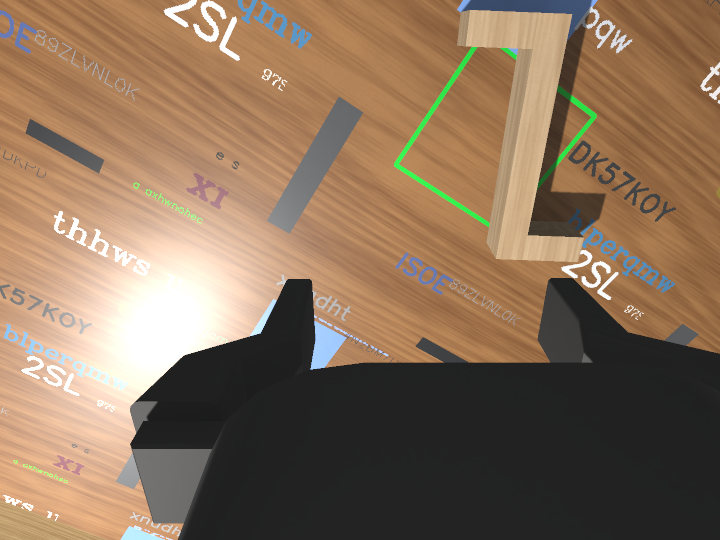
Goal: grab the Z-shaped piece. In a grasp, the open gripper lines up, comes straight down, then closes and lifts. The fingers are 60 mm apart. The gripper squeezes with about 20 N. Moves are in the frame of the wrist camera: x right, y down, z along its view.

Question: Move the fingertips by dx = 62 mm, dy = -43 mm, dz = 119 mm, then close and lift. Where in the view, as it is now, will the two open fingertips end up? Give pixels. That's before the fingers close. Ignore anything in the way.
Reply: (458, 207) and (576, 206)

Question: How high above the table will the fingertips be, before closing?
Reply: 19 mm

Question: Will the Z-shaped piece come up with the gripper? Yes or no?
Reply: Yes

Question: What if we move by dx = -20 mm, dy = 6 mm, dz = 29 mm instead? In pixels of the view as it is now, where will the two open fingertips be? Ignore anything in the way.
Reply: (261, 322) and (447, 322)

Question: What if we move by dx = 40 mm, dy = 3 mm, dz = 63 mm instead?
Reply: (429, 305) and (582, 305)

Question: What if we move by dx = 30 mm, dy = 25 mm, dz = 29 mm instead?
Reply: (413, 379) and (600, 379)

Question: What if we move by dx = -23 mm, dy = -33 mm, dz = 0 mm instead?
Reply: (226, 187) and (454, 185)
